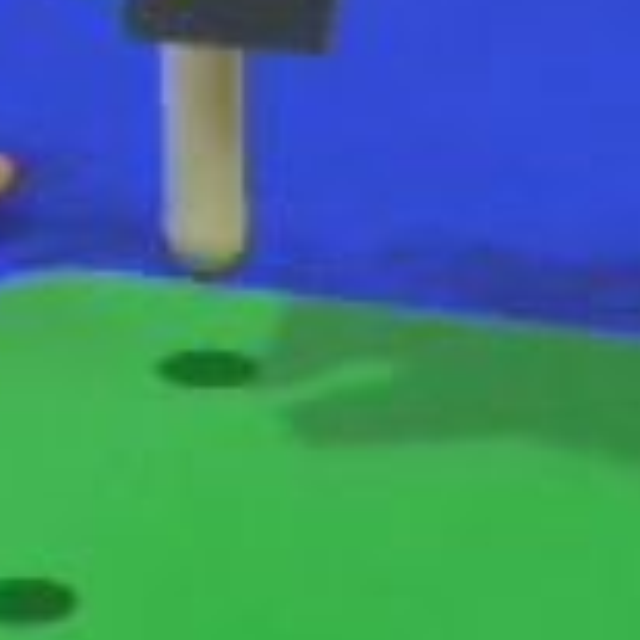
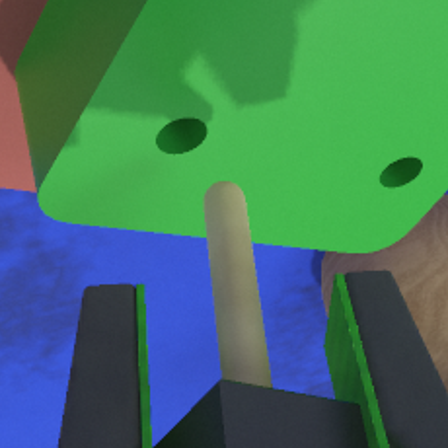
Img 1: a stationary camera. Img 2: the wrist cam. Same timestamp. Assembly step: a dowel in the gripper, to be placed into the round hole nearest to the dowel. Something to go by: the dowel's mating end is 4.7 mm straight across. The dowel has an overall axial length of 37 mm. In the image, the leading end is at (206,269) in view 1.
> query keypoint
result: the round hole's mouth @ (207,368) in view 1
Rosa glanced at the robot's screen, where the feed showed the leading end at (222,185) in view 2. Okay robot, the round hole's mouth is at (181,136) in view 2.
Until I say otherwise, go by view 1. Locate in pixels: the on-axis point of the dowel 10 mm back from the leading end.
(202,107)
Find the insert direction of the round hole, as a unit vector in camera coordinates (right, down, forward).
[0.01, 0.92, 0.38]
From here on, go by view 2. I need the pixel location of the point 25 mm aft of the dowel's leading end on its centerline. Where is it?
(248,393)
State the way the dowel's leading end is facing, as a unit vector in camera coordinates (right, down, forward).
[-0.08, -0.69, 0.72]
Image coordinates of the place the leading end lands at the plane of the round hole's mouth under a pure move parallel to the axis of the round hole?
(204,135)
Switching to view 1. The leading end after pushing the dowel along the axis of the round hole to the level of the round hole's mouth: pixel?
(205,387)
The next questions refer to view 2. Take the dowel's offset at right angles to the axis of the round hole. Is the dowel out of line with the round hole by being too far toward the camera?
No
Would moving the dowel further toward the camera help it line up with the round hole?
Yes
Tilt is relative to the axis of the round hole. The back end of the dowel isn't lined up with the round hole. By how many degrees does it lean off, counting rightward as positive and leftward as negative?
-10°
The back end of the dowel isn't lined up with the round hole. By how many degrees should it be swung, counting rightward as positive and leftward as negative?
+10°
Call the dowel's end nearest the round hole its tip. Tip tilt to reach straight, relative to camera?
3° toward the camera.
